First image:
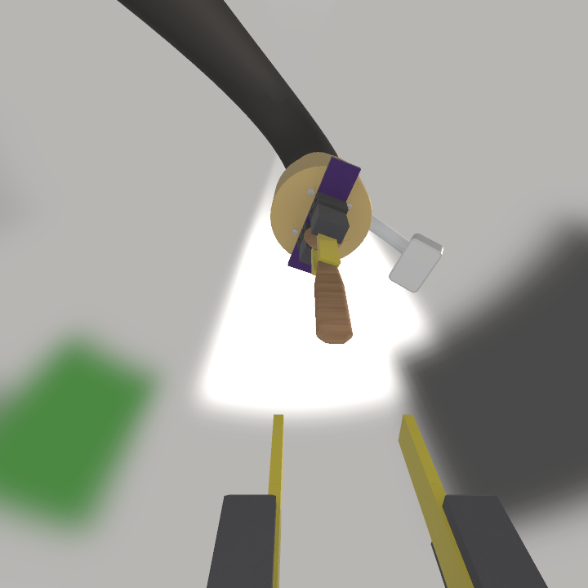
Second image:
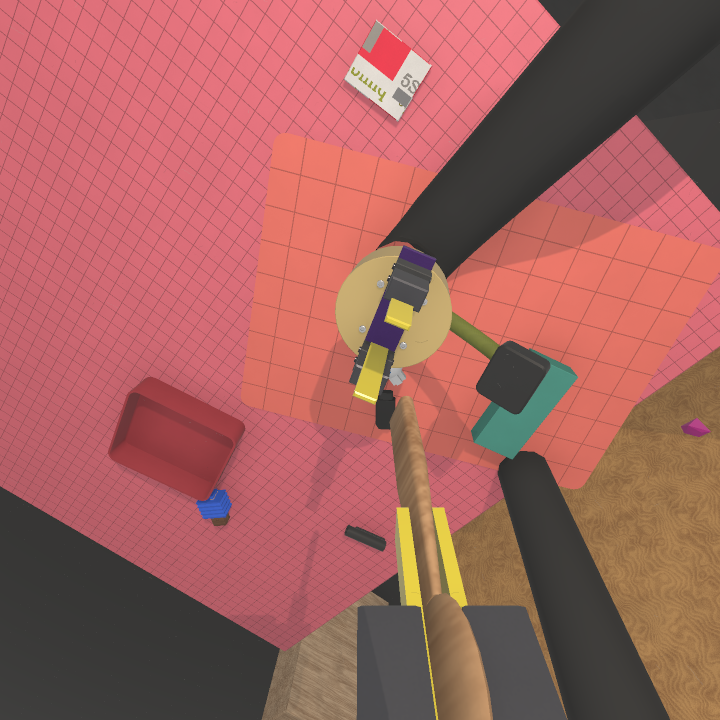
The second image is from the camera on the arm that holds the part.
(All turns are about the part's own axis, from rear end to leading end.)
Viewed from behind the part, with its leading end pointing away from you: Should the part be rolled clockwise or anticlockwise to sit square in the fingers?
anticlockwise
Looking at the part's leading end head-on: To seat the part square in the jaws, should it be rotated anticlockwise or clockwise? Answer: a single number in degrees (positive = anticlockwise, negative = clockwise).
-19
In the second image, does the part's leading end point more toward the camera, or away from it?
away
